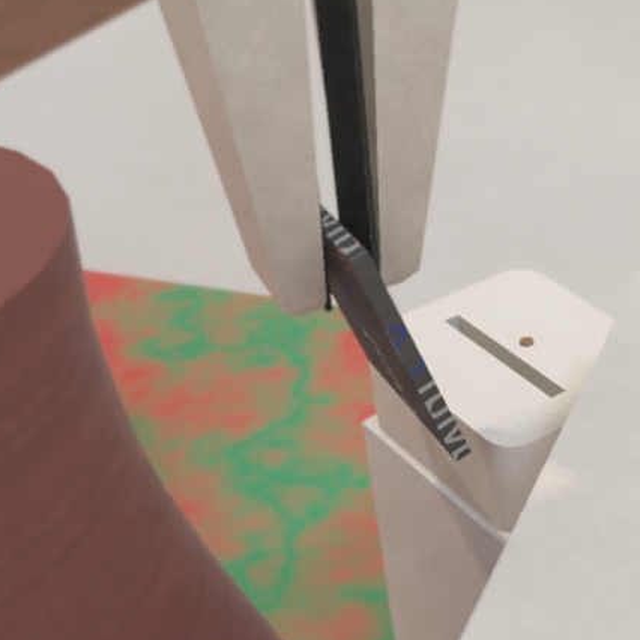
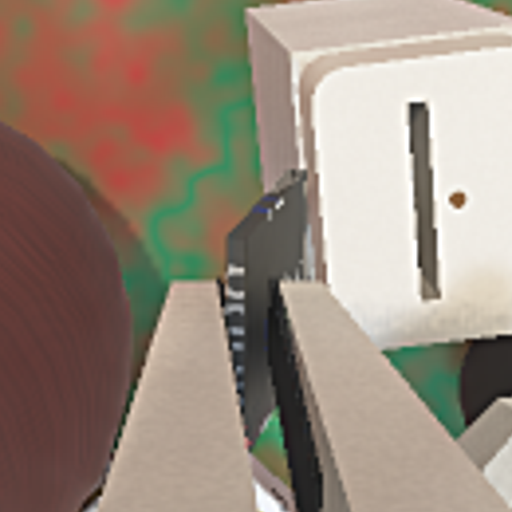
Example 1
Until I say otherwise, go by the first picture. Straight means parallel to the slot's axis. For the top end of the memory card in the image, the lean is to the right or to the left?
left
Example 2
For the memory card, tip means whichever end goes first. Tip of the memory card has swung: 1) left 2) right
2
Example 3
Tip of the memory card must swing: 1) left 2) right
1
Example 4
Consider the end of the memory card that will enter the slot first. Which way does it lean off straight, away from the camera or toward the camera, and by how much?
Away from the camera, 9°
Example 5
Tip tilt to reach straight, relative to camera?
9° toward the camera.
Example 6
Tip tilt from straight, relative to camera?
9° away from the camera.
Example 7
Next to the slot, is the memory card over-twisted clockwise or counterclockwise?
clockwise
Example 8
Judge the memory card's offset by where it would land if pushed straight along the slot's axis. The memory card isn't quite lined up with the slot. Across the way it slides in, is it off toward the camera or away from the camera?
toward
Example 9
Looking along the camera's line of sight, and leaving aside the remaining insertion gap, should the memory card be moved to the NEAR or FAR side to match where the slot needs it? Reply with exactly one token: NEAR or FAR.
FAR
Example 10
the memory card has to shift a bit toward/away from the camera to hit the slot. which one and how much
away, 13.0 mm
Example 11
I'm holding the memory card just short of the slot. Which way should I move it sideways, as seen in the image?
Right.
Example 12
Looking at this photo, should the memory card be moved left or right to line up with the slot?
It should be moved right.
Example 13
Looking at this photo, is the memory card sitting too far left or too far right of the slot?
It's sitting too far left.
